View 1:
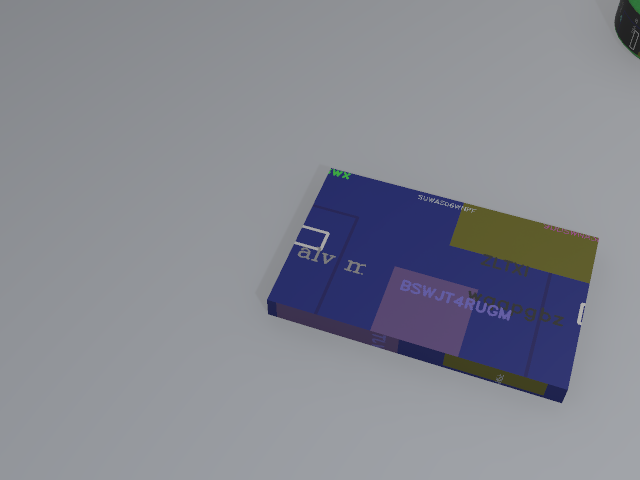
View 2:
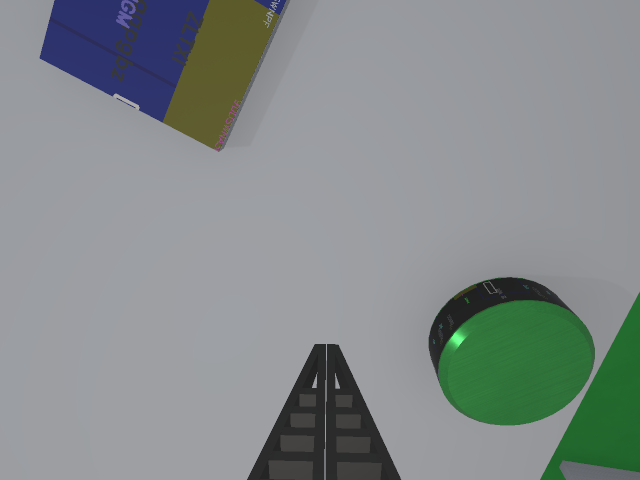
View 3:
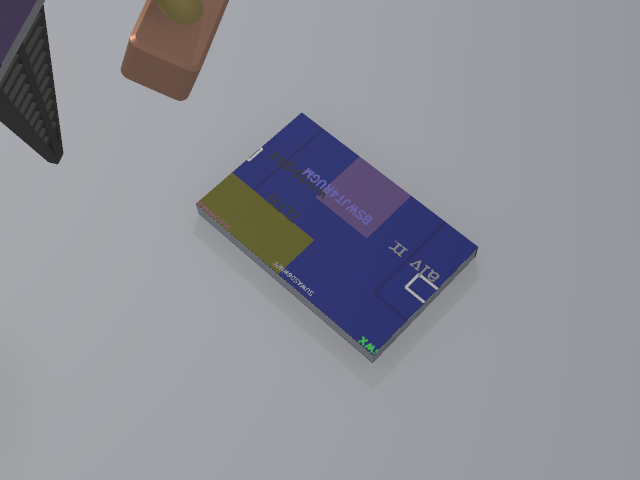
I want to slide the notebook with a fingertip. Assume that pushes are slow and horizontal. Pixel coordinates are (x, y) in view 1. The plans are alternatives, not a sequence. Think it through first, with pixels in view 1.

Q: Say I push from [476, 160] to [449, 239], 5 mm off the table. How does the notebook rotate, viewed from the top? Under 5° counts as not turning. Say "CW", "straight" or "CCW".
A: Center of mass: [436, 275]
The line of the push goes through the center of mass.
That leaves almost no lever to turn it.
Answer: straight

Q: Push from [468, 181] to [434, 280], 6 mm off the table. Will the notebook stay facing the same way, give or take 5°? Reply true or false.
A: Center of mass: [436, 275]
The line of the push goes through the center of mass.
That leaves almost no lever to turn it.
Answer: true
